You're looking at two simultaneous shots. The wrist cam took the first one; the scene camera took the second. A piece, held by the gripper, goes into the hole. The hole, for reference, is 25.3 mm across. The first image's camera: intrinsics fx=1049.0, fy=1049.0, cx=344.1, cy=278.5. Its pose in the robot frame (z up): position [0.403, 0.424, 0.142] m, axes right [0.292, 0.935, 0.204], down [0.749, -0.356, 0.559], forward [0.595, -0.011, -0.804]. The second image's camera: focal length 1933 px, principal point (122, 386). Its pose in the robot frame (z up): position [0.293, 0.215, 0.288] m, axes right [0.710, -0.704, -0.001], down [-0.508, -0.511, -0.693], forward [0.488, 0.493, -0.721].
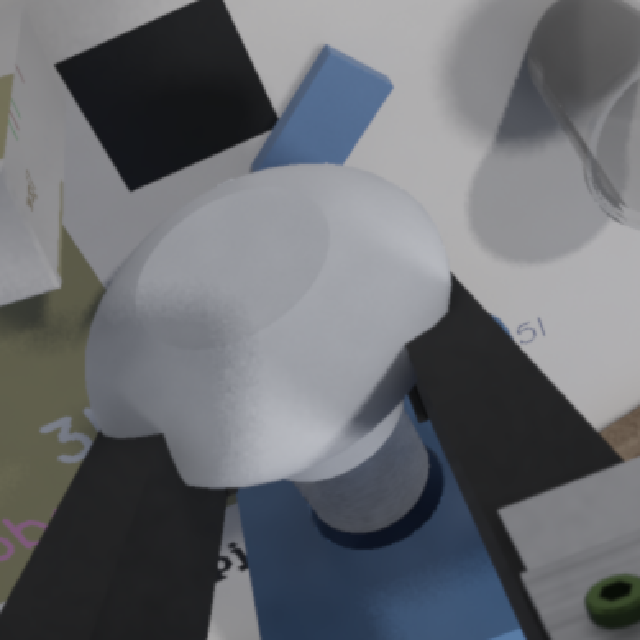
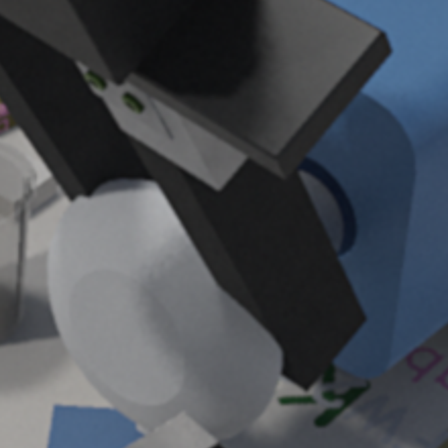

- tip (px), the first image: (369, 477)
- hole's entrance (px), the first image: (375, 490)
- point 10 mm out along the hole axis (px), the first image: (360, 454)
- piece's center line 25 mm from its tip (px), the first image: (319, 400)
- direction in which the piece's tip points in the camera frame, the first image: [0.35, 0.64, 0.69]
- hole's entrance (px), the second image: (311, 207)
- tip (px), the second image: (301, 216)
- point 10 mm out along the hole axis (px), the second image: (280, 229)
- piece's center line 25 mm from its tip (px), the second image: (231, 264)
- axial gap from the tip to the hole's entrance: 0.0034 m
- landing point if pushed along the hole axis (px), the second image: (311, 208)
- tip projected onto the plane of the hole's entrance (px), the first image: (374, 489)
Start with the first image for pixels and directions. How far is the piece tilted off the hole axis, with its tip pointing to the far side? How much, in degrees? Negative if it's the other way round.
6.8
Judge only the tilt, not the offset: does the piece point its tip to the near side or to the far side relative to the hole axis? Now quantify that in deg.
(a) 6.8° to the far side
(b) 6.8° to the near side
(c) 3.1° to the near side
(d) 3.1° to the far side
a
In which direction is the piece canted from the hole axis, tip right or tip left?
right
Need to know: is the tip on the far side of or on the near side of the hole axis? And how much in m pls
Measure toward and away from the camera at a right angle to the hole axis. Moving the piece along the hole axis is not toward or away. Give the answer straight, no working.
0.0003 m to the far side
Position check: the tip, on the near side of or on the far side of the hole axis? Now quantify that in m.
0.0003 m to the far side
